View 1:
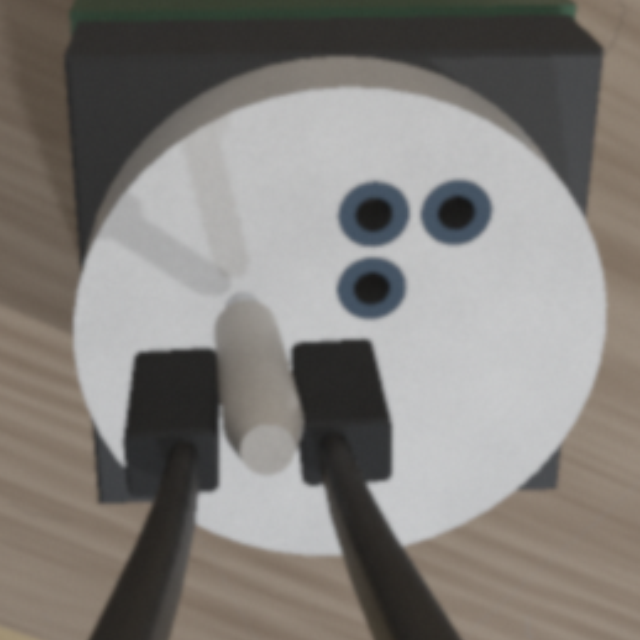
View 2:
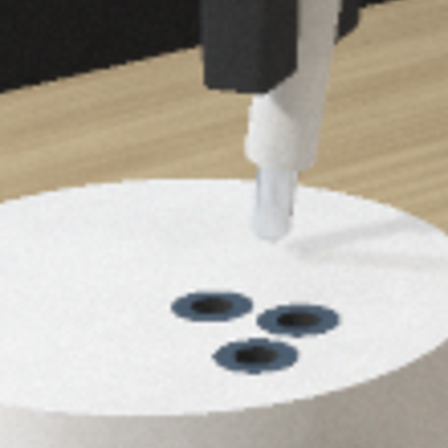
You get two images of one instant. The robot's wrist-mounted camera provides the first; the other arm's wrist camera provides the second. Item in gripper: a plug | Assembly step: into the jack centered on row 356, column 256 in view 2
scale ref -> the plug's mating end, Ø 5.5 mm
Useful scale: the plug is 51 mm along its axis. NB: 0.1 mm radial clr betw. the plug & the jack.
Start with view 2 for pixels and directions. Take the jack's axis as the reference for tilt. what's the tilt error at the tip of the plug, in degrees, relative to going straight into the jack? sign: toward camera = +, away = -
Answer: -7°
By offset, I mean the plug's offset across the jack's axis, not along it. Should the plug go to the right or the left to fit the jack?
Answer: It should go to the left.
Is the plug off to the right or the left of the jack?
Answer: It's off to the right.
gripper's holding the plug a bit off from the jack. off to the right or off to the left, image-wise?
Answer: to the right
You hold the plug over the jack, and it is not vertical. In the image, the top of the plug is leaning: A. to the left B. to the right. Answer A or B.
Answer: B
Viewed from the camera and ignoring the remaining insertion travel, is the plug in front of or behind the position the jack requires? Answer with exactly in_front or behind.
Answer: behind
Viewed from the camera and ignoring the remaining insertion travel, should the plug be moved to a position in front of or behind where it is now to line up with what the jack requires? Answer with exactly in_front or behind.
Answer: in_front
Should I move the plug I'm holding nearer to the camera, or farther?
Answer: I should move it nearer.
